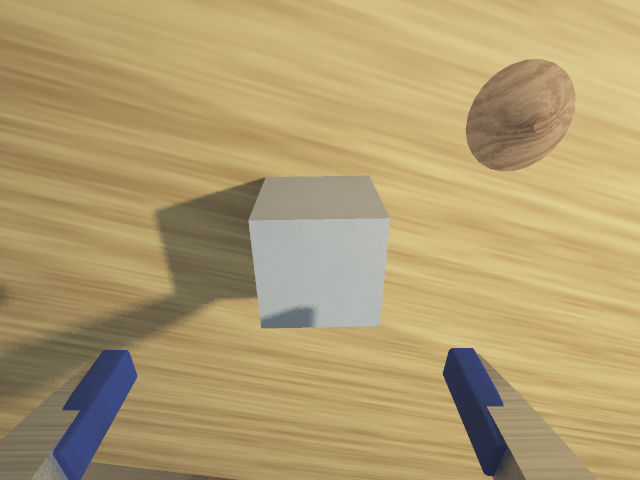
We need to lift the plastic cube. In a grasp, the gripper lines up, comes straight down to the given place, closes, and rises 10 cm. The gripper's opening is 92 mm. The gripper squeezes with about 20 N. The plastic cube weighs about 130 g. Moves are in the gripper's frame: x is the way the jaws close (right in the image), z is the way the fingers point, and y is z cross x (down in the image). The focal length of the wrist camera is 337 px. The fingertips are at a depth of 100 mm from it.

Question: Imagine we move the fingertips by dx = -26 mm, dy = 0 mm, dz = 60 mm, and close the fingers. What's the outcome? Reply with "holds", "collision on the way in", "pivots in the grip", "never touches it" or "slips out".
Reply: collision on the way in

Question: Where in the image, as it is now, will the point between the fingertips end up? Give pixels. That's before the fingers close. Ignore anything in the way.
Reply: (241, 257)
